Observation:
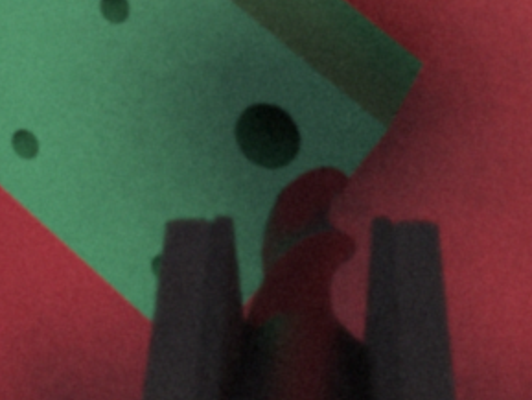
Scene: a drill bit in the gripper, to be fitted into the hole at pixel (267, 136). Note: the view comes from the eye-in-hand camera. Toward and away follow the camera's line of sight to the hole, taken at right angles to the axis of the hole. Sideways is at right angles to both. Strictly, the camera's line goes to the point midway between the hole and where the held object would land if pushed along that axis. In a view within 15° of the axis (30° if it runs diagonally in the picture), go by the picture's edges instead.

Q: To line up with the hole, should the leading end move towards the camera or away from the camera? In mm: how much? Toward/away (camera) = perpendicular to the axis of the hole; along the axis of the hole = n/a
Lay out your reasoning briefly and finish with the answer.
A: Leading end at (311, 190), hole at (267, 136)
Gap along the axis ≈ 14.3 mm
Pushed straight in, it lands at (342, 142)
Its miss has a component of 41.9 px towards the camera
Scale that way ≈ 6.31 px/mm
Offset = 41.9 / 6.31 = 6.6 mm
=> away, 6.6 mm

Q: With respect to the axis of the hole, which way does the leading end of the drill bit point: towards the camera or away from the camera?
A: away
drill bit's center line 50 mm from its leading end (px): (302, 379)
